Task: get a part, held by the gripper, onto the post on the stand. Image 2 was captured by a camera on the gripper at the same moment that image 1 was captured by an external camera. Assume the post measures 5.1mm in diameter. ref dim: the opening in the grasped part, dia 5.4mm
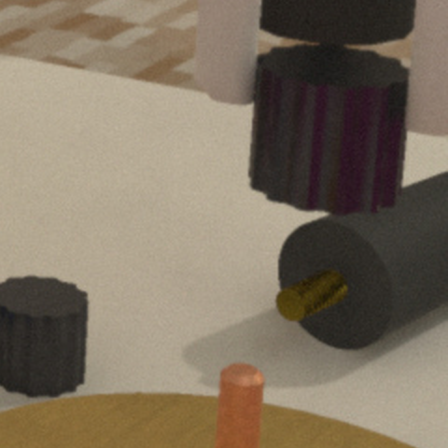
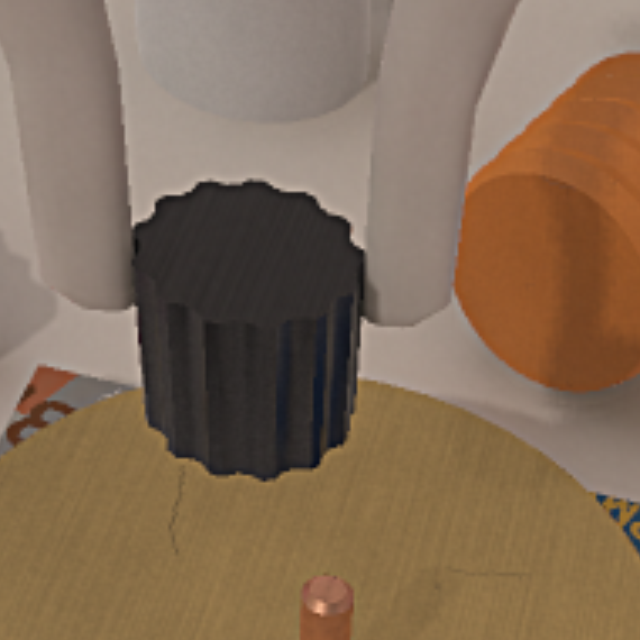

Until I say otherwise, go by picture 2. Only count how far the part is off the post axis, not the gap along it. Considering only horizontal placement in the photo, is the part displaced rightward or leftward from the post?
It's displaced leftward.
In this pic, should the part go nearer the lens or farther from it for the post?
Farther
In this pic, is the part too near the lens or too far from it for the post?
Too near
